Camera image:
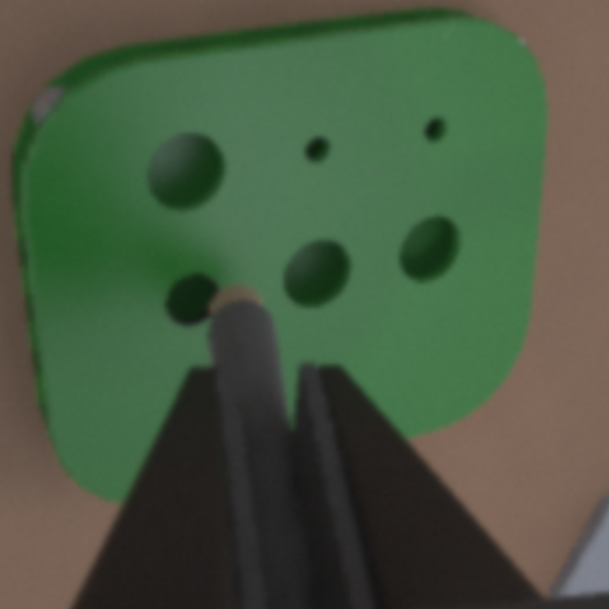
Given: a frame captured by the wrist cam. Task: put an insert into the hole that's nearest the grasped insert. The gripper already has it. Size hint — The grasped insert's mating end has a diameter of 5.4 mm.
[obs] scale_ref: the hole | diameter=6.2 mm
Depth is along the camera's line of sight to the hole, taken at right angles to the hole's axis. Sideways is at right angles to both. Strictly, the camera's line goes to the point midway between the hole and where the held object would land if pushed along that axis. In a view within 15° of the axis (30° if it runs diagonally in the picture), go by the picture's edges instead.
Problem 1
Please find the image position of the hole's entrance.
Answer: x=193, y=300

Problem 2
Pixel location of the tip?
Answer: x=236, y=305

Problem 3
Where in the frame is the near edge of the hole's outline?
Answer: x=178, y=282

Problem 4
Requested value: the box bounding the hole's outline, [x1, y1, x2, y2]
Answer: [166, 274, 219, 325]

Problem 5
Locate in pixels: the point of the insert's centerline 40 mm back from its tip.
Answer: x=280, y=586

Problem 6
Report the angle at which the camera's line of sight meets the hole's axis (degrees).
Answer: 33 deg

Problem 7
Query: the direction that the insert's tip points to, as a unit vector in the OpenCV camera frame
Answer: [0.00, -0.48, 0.88]

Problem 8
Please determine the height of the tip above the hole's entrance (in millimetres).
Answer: 3.7 mm

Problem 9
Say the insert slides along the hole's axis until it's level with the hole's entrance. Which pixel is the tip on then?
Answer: x=224, y=290
